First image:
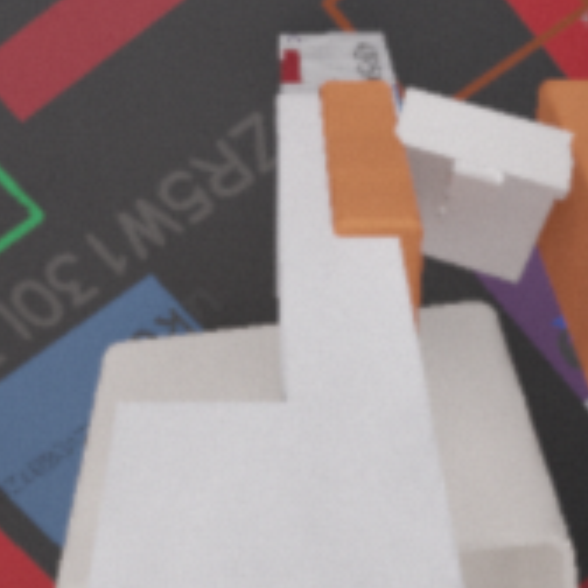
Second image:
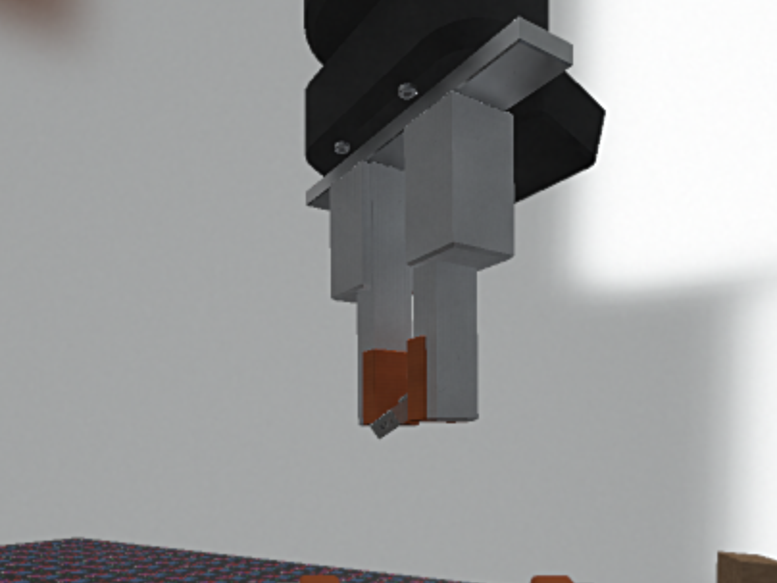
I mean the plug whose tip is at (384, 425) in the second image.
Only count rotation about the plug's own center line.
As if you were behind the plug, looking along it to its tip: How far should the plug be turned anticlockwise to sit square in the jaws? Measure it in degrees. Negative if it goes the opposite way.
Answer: 18

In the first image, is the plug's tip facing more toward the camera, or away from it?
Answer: Away

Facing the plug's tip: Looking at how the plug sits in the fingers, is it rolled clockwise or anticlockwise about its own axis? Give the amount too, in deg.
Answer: Anticlockwise, 18°

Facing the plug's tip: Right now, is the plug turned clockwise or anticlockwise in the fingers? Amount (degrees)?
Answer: Anticlockwise, 18°

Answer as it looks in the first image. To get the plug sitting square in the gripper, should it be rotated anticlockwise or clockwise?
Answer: Anticlockwise
